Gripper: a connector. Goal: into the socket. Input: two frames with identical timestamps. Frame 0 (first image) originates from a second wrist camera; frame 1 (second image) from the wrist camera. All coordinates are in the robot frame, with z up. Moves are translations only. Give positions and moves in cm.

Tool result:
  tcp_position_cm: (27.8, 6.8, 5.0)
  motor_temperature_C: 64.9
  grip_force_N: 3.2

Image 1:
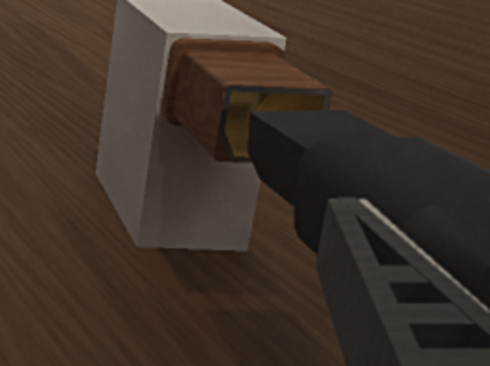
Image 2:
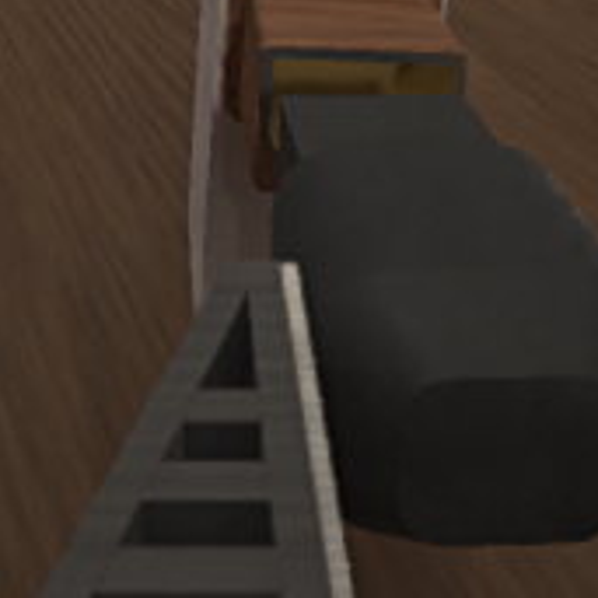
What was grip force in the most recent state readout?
3.2 N
